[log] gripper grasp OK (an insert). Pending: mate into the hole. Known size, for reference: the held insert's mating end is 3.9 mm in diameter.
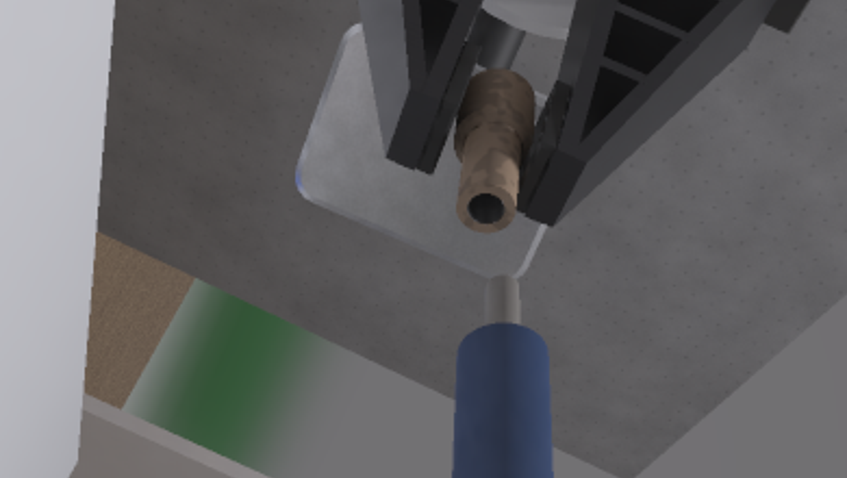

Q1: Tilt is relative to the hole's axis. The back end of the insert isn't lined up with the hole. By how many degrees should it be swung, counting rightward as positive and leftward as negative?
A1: -3°
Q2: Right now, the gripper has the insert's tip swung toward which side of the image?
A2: Left
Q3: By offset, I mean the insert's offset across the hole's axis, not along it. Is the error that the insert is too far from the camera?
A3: Yes
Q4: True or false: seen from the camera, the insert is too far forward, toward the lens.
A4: False
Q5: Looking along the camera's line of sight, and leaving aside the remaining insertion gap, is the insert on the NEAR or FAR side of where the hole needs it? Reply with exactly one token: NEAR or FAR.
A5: FAR
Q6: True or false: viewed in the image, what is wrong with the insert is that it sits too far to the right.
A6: True
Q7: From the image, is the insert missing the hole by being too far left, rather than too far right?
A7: No
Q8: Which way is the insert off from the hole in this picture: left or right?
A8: right
